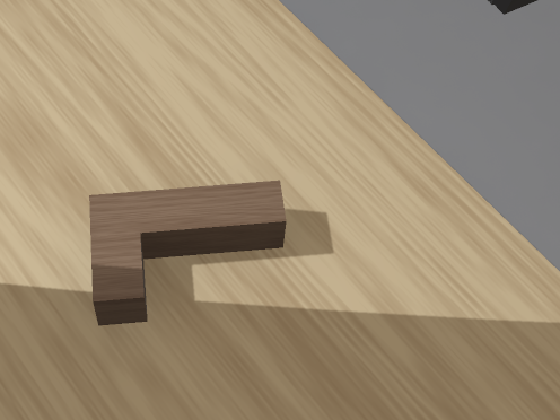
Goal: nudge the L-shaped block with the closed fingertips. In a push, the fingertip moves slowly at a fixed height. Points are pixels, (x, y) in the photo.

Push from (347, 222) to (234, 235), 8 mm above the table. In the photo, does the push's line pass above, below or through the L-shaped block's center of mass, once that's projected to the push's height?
Through it

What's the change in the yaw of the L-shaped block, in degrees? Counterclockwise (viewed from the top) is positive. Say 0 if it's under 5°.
0
